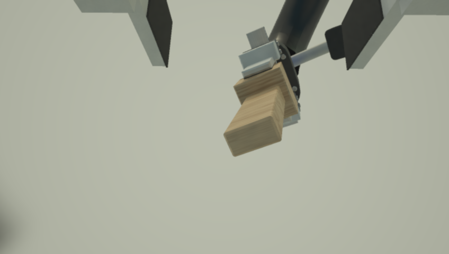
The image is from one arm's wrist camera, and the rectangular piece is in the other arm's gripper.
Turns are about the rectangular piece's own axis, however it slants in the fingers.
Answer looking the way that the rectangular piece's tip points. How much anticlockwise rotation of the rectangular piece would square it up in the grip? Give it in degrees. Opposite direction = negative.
2
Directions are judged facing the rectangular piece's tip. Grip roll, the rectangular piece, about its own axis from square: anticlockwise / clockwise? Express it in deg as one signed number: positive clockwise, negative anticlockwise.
-2
